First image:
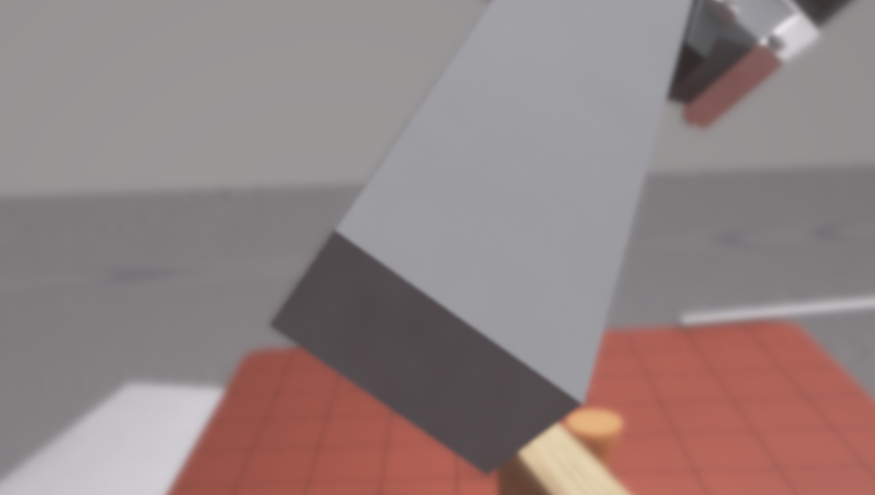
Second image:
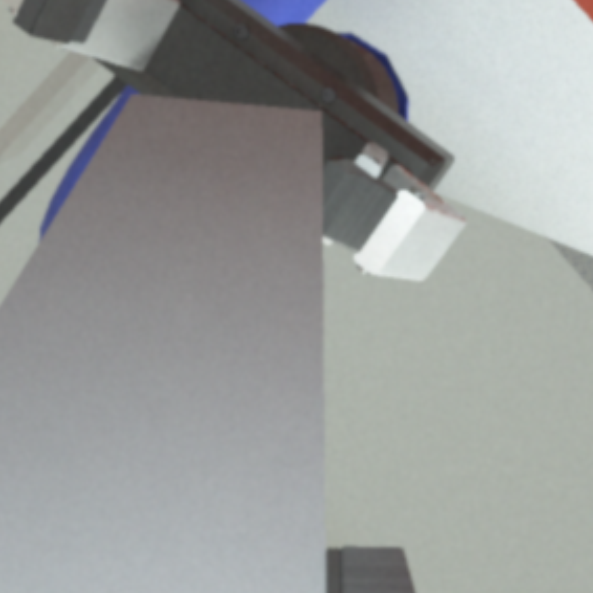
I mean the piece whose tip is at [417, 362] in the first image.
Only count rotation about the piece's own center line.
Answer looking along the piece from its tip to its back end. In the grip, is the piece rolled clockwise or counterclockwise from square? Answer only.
Counterclockwise

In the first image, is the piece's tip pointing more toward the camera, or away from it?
Toward

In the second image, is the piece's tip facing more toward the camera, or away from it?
Away

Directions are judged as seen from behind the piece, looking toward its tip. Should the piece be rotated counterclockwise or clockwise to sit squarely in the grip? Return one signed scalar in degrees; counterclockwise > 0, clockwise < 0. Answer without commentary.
+4

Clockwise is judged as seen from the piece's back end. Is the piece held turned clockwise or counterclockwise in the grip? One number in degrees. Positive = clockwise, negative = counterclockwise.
+4
